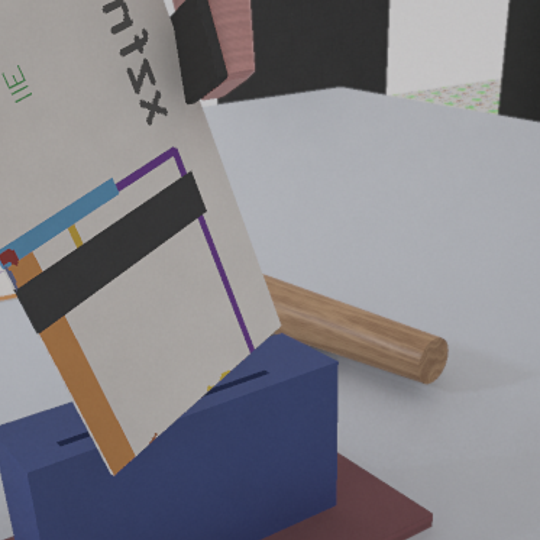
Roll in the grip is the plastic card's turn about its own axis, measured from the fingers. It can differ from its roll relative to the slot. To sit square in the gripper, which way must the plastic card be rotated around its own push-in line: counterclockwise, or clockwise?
It must be rotated clockwise, by 13 degrees.

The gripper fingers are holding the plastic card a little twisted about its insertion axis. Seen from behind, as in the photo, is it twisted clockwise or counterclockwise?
Counterclockwise

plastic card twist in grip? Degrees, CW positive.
-13°

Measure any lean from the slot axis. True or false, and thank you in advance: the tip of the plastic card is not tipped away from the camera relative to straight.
False

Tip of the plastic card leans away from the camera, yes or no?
Yes

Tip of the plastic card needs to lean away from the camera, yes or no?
No

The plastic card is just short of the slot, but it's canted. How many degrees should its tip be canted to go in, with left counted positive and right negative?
+17°

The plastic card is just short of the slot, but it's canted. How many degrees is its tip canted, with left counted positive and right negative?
-17°

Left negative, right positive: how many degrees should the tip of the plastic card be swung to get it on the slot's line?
-17°

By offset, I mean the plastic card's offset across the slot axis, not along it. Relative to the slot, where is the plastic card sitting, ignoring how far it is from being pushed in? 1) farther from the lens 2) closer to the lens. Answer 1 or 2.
2

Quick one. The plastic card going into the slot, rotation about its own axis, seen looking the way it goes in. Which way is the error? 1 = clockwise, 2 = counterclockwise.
2

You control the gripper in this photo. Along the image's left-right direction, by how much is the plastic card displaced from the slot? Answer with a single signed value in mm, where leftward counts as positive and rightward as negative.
-7.5 mm
